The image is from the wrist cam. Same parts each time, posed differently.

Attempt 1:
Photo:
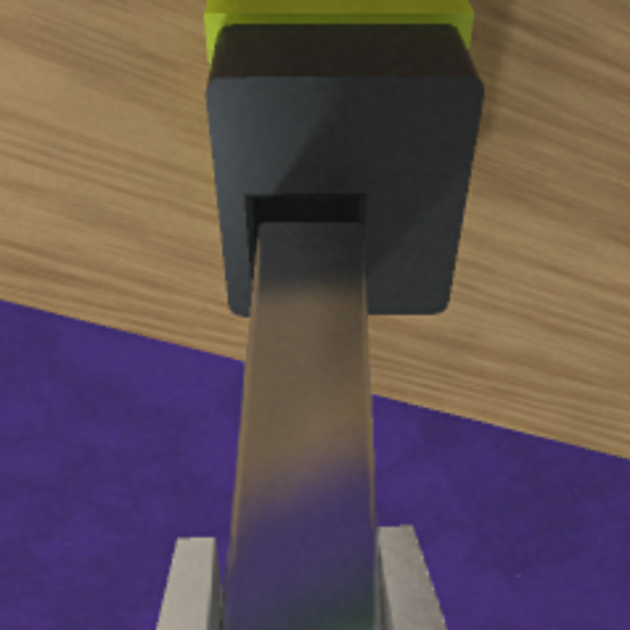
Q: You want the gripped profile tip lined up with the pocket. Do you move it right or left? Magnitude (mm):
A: 1 mm left
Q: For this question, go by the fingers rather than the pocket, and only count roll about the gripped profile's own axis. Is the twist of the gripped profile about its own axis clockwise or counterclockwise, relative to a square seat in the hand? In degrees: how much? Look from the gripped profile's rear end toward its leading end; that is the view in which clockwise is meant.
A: 0°
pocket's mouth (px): (306, 245)
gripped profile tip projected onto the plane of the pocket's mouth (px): (311, 252)

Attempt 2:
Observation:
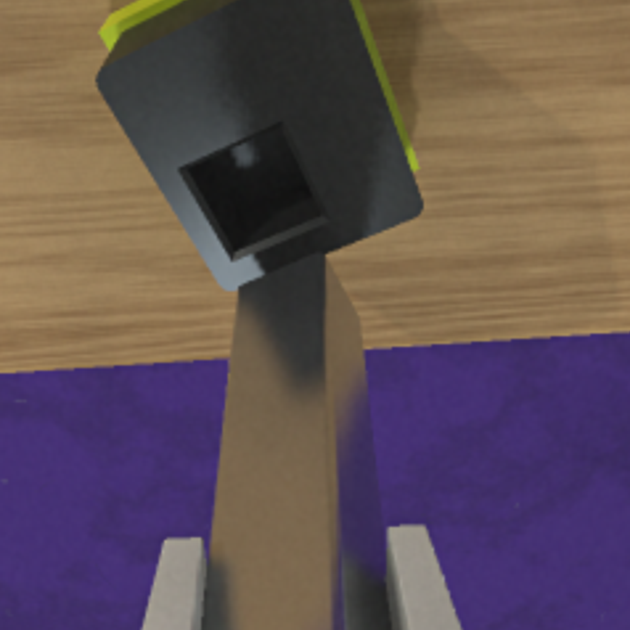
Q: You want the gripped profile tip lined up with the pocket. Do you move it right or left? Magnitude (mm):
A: 9 mm left
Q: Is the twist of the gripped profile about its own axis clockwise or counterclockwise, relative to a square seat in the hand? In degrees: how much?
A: 25° counterclockwise
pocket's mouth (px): (256, 195)
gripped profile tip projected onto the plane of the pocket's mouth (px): (298, 277)

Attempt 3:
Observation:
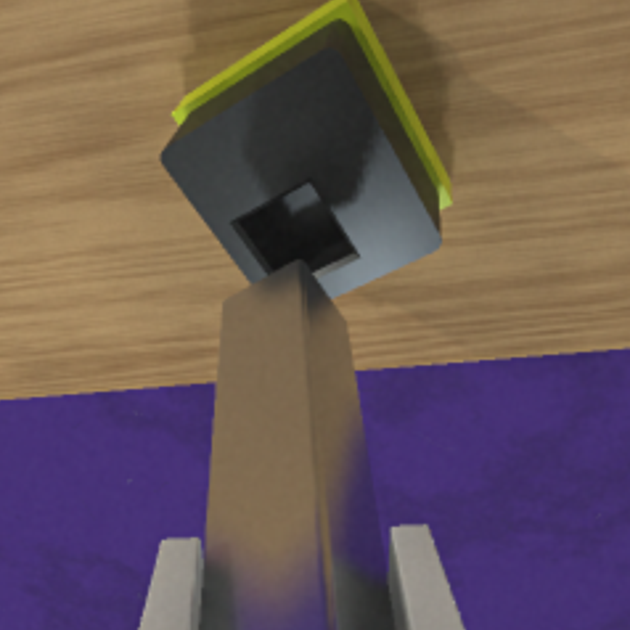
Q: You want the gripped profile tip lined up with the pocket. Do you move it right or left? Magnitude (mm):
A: 2 mm left
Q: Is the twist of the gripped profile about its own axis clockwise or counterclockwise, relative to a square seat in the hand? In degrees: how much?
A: 30° counterclockwise
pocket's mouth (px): (295, 240)
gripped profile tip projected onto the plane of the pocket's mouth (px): (302, 248)

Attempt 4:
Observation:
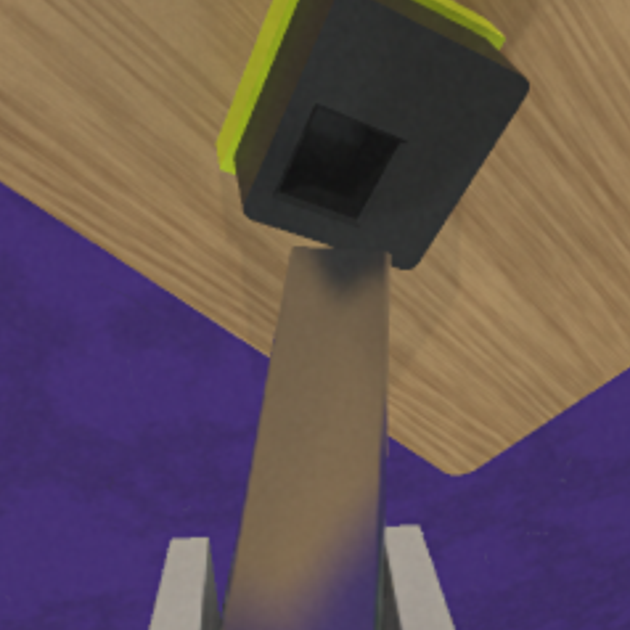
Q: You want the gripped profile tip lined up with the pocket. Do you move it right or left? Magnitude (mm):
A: 9 mm right
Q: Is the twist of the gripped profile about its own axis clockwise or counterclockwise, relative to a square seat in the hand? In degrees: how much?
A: 0°
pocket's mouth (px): (339, 170)
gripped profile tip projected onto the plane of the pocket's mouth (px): (316, 218)

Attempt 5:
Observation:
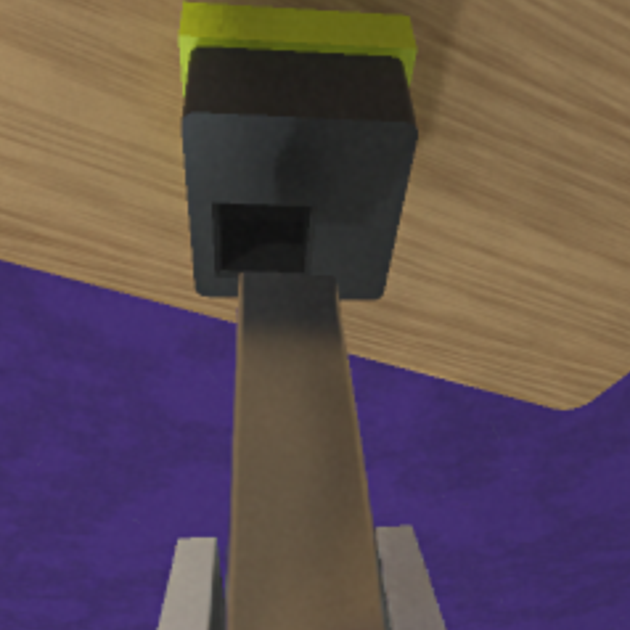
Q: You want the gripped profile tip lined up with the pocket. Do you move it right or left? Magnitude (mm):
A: 5 mm left
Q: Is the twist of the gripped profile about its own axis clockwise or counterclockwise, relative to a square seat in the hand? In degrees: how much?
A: 6° clockwise
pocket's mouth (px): (263, 243)
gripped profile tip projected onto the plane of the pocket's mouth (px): (283, 236)

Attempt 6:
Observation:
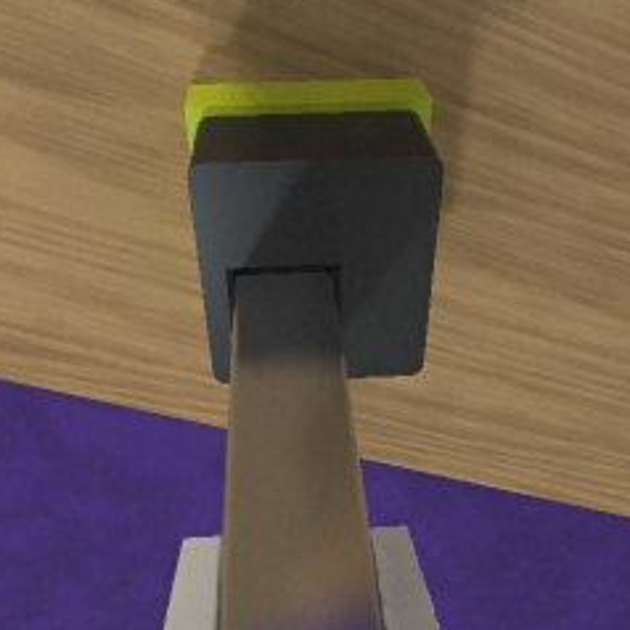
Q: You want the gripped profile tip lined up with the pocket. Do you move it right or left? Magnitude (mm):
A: 0 mm
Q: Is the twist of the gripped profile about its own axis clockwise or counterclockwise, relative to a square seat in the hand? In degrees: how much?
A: 0°
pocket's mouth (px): (285, 314)
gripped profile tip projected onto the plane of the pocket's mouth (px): (285, 314)

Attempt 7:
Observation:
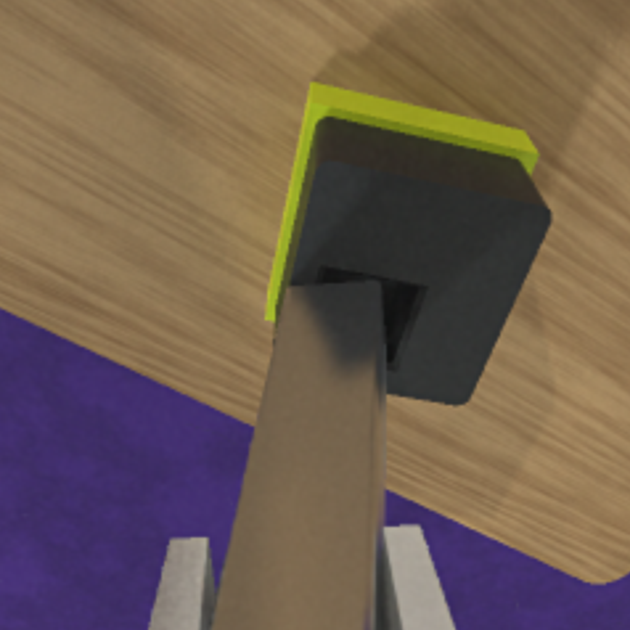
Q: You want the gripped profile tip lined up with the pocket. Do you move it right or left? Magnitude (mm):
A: 5 mm right
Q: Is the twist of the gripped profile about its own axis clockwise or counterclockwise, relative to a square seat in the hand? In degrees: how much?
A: 6° counterclockwise
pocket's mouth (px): (360, 321)
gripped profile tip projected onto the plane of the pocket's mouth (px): (337, 319)

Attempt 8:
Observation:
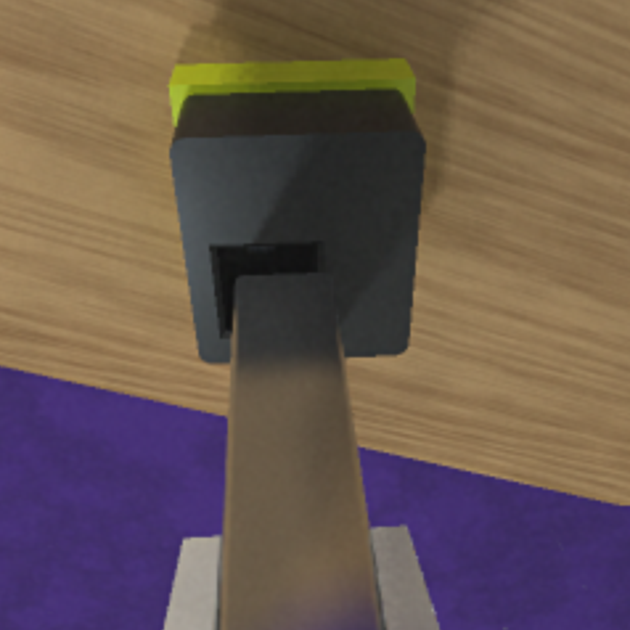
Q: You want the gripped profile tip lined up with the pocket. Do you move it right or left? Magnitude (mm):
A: 3 mm left
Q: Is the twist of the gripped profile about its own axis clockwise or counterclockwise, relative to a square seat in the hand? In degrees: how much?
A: 0°
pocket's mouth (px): (270, 292)
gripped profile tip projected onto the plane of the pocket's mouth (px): (285, 306)
